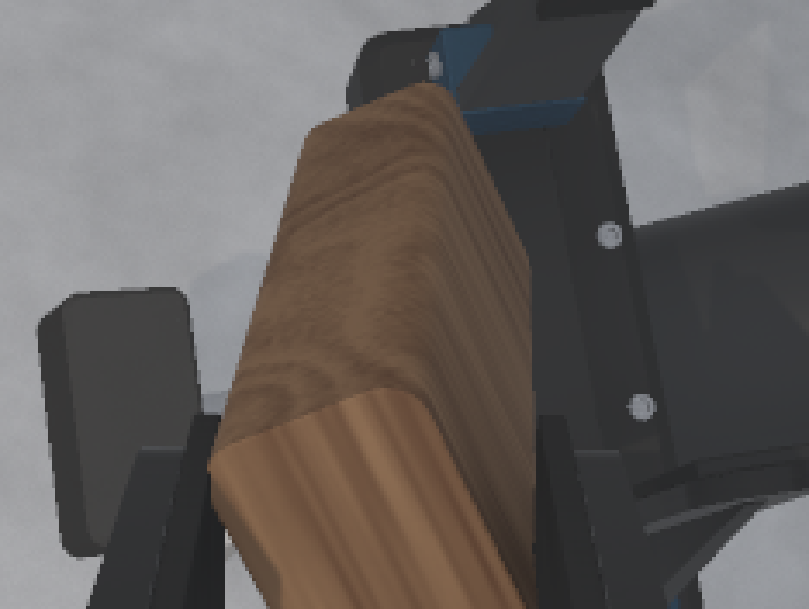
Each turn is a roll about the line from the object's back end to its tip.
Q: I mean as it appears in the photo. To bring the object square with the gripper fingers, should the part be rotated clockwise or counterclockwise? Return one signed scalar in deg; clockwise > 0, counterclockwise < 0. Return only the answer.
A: 25

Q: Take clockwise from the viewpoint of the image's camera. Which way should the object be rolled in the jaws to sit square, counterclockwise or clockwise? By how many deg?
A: Clockwise, 25°

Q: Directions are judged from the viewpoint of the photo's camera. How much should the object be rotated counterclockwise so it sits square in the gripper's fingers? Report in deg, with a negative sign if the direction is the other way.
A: -25

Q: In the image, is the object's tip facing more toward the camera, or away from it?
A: Away
